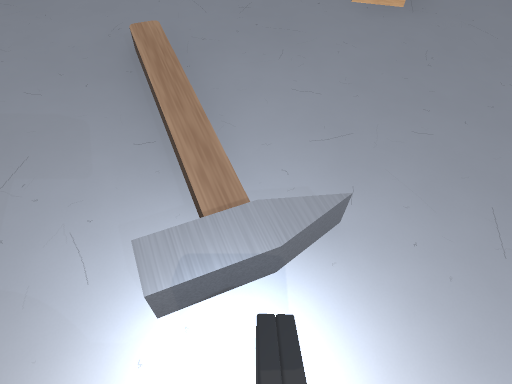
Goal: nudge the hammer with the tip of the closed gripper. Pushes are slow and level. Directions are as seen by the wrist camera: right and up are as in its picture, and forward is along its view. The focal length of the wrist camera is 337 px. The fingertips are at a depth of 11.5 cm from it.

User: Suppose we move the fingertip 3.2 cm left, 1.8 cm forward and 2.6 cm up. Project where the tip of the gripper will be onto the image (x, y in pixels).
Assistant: [192, 245]

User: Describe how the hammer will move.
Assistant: It slides, and turns clockwise by about 25° (seen from above).
